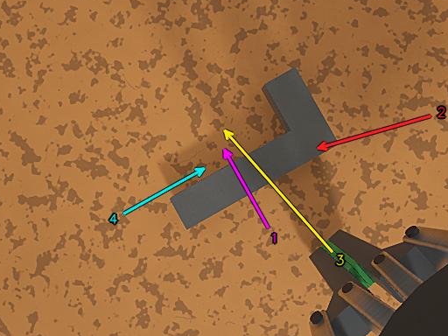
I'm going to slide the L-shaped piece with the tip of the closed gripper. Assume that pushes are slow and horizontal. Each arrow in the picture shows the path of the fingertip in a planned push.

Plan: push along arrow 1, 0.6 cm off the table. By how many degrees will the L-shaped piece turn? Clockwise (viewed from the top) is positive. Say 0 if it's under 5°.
32
